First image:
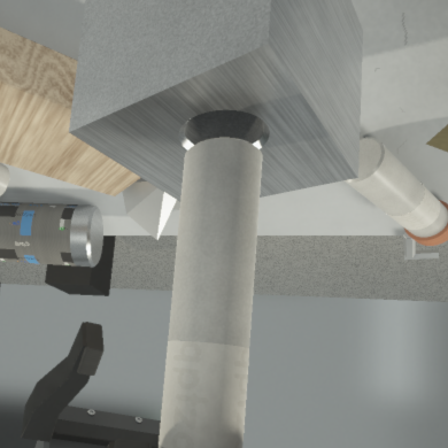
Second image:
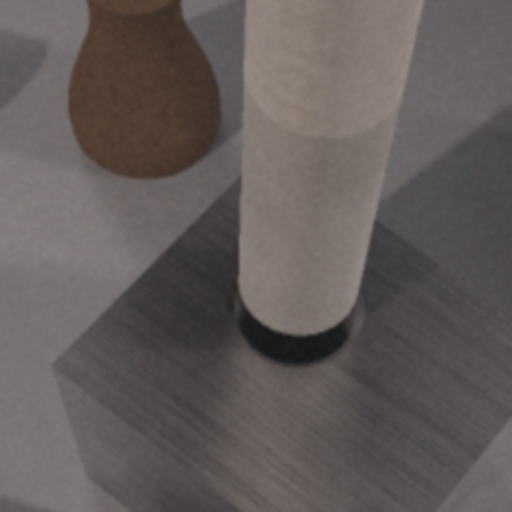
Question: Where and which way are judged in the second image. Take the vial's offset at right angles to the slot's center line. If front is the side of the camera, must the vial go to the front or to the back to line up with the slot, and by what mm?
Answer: To the front, 0.9 mm.
